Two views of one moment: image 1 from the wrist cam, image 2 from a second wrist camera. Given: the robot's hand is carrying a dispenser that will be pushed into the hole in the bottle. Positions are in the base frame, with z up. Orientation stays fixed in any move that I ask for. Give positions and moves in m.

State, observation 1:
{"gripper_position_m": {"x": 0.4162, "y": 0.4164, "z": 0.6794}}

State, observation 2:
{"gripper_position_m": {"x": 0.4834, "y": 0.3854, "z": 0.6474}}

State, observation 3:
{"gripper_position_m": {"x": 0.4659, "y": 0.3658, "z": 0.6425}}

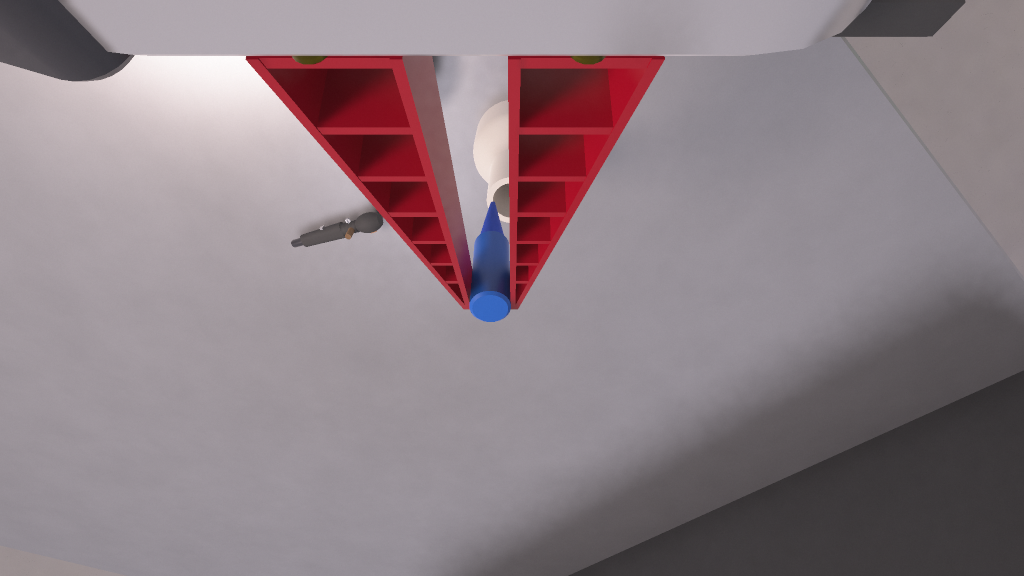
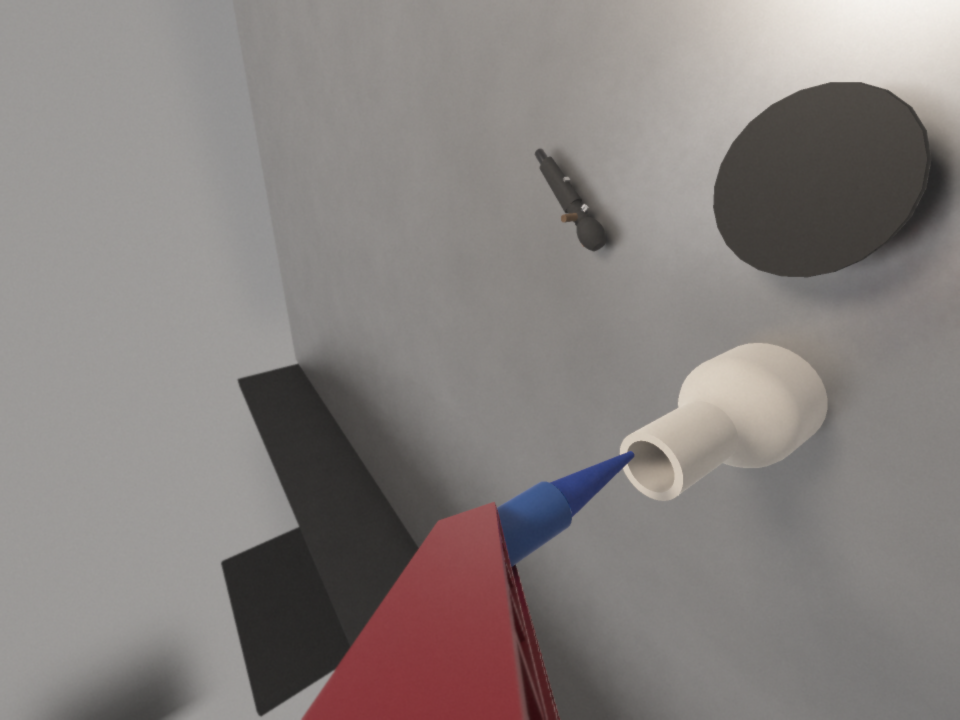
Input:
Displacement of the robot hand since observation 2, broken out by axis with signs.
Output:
{"x": -0.0175, "y": -0.0196, "z": -0.0049}

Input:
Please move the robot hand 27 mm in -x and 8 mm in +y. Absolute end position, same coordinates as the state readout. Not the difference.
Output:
{"x": 0.4389, "y": 0.3738, "z": 0.6425}
